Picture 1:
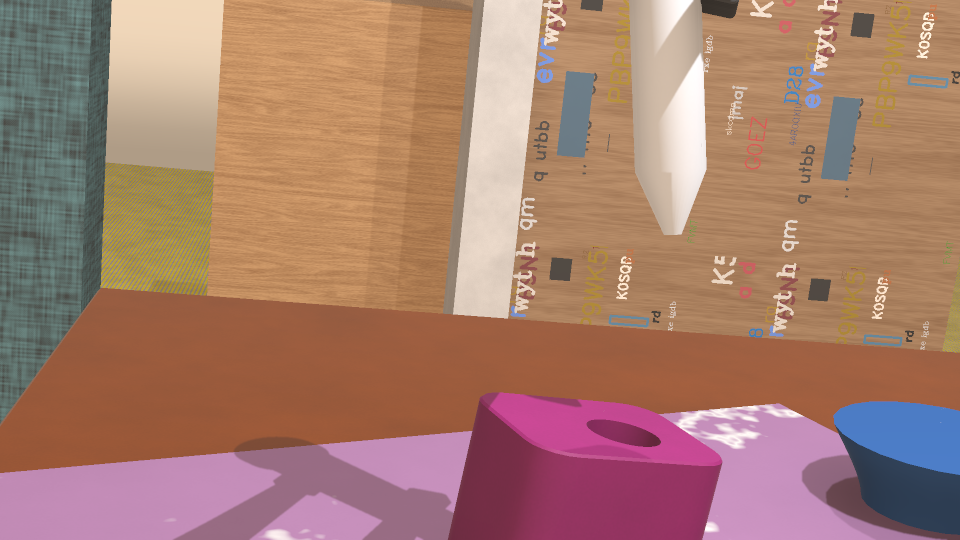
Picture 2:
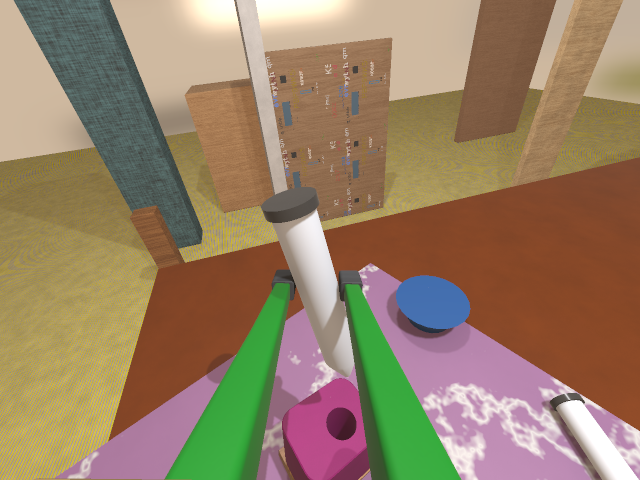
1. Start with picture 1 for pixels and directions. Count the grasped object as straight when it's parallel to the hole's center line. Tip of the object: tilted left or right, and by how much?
Right by 16°

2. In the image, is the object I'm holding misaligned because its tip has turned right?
Yes

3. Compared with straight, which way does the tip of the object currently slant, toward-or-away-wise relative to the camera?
Toward the camera

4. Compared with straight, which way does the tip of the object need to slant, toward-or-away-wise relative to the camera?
Away from the camera

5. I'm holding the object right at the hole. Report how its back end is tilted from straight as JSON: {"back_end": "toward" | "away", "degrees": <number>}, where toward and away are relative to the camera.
{"back_end": "away", "degrees": 3}
